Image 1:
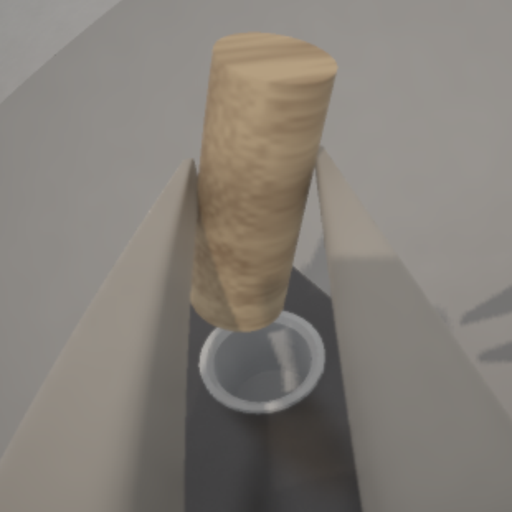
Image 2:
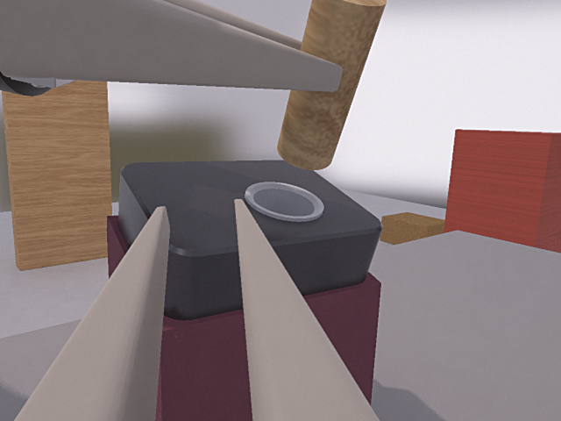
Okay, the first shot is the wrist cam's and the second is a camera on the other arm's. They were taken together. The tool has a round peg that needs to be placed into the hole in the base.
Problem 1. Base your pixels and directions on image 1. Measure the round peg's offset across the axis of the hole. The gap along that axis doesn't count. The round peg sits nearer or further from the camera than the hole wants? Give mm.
Further, 5.2 mm.

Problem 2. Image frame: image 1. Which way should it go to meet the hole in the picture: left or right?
Right

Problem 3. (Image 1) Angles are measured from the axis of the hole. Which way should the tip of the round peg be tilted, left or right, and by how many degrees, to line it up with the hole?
Right, 15 degrees
